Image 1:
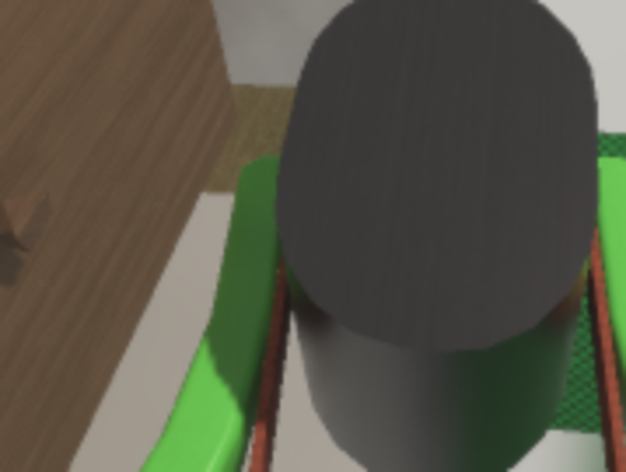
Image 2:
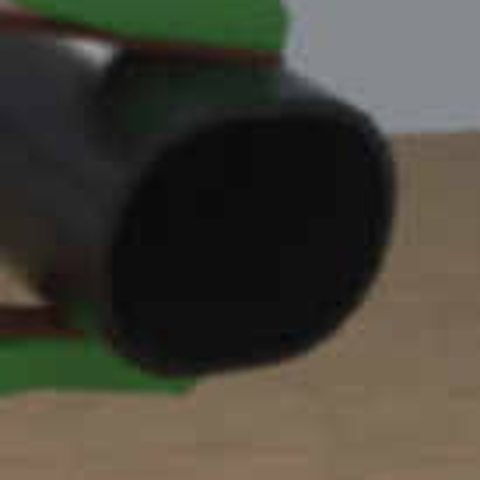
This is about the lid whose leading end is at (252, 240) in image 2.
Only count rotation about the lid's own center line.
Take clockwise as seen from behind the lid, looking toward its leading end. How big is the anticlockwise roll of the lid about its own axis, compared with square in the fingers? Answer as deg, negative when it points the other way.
-6

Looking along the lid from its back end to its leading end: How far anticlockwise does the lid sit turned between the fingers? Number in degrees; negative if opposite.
-6

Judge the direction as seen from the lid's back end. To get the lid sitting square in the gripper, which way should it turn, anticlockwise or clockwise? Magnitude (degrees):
Anticlockwise, 6°

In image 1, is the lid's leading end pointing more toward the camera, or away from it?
Away
